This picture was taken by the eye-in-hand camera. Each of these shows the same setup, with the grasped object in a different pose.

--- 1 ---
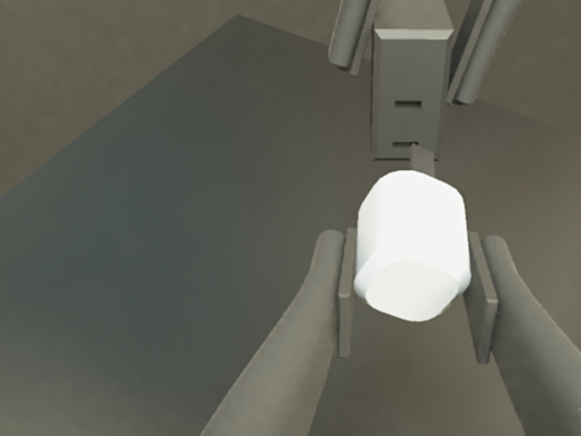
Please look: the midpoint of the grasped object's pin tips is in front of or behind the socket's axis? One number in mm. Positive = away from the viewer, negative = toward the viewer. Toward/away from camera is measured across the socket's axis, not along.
2.9
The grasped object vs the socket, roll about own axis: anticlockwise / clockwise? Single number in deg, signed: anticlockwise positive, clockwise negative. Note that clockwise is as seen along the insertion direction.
-26
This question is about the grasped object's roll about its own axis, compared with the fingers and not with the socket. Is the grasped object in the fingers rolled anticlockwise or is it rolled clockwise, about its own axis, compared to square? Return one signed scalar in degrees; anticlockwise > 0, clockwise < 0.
-26
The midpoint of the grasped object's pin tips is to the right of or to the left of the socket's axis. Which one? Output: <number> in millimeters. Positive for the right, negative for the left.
-0.5
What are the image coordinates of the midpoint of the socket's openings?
[406, 126]
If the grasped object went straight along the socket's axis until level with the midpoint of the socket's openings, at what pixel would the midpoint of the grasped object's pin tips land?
[406, 135]
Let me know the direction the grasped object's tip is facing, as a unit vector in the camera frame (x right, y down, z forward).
[0.05, -0.74, 0.67]

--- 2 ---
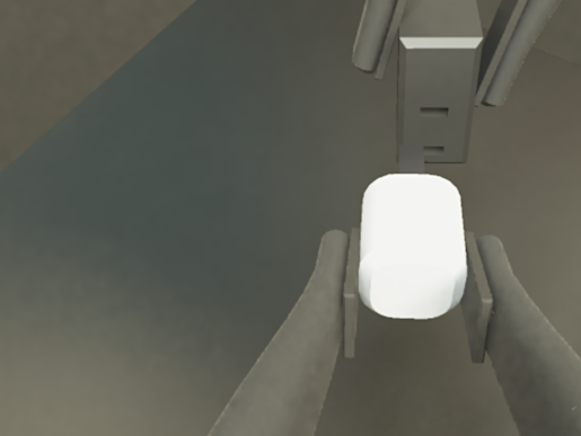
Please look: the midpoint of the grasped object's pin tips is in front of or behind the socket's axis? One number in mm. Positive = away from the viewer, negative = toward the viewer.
1.2
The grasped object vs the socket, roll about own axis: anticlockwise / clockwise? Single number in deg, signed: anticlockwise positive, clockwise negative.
-2
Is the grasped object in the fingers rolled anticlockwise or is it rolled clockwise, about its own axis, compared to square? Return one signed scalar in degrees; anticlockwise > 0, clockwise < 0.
0
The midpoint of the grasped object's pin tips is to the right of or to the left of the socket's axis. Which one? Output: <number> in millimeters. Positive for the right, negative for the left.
-6.7
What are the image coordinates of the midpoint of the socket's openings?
[432, 132]
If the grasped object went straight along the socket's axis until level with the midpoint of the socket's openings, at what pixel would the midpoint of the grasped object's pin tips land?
[409, 137]
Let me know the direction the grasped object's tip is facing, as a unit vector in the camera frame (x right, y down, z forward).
[0.05, -0.74, 0.67]
